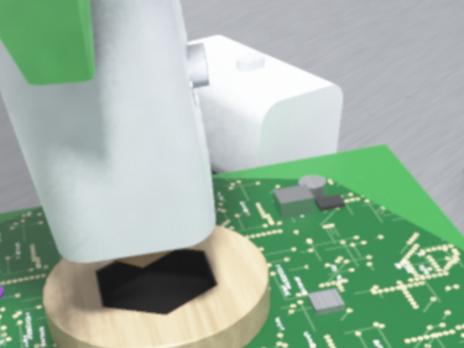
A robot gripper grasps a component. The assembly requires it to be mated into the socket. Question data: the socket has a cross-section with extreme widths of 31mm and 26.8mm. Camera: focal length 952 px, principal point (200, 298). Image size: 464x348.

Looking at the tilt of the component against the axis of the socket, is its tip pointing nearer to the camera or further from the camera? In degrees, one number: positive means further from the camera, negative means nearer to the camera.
10
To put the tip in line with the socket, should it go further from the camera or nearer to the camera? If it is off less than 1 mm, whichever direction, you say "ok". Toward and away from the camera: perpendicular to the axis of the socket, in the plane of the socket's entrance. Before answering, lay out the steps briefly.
Tip at (142, 223), socket at (155, 277)
Gap along the axis ≈ 16.5 mm
Pushed straight in, it lands at (151, 283)
Its miss has a component of 4.7 px nearer to the camera
Scale that way ≈ 2.32 px/mm
Offset = 4.7 / 2.32 = 2.0 mm
=> further
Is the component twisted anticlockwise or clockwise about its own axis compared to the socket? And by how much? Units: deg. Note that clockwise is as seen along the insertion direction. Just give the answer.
clockwise, 10°
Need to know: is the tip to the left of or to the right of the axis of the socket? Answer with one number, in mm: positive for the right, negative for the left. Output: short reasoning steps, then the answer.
Tip at (142, 223), socket at (155, 277)
Gap along the axis ≈ 16.5 mm
Pushed straight in, it lands at (151, 283)
Its miss has a component of 4.7 px to the left
Scale that way ≈ 4.18 px/mm
Offset = 4.7 / 4.18 = 1.1 mm
=> -1.1
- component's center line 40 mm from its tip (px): (102, 74)
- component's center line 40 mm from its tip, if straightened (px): (117, 56)
